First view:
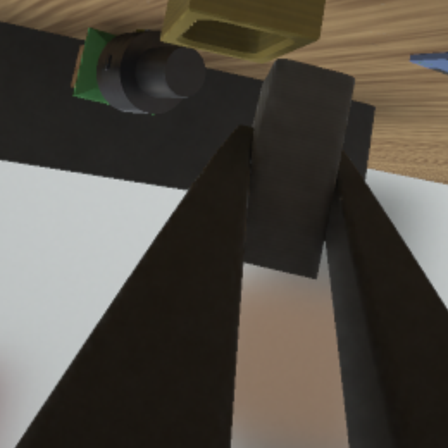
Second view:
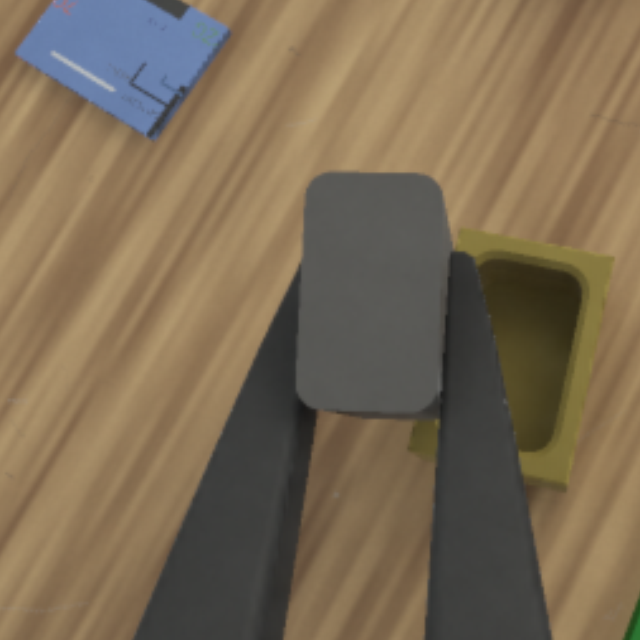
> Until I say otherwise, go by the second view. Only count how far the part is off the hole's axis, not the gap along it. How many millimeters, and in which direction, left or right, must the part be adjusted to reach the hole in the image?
15.6 mm, right
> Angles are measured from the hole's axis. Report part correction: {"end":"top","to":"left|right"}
{"end":"top","to":"left"}
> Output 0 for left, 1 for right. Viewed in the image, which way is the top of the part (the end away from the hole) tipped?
1
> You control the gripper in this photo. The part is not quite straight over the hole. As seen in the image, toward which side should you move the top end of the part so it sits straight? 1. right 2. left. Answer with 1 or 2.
2
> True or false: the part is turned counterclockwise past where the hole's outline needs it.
True
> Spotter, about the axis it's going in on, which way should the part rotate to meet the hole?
Clockwise
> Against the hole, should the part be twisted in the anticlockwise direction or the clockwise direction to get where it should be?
clockwise
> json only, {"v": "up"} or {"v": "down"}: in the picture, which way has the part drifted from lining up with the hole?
{"v": "up"}
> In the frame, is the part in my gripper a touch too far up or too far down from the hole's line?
up
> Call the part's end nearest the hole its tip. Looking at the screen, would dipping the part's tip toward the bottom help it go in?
Yes
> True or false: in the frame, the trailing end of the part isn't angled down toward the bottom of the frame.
False
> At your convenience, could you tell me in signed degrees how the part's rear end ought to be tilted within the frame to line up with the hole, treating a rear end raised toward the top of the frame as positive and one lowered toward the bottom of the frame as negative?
+6°
